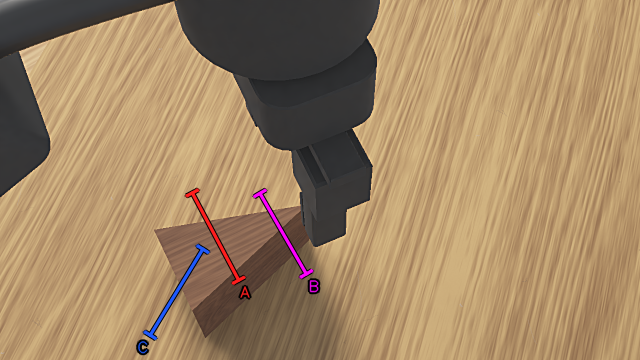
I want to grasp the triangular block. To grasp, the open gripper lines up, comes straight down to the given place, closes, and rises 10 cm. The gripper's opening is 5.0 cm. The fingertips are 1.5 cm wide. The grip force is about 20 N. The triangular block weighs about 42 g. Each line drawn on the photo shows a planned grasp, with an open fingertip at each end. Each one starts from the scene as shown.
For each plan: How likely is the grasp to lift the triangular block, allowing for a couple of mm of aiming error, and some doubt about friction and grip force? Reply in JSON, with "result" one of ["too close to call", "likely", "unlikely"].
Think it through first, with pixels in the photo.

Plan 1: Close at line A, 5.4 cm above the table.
Open fingertips: [192, 192] and [238, 280]
Way in: clear.
Between the pads: nothing. They close 1.1 cm short of it.
Answer: {"result": "unlikely"}

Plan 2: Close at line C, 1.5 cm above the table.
Open fingertips: [150, 335] and [202, 249]
Way in: a finger hits the triangular block at [213, 220].
Answer: {"result": "unlikely"}
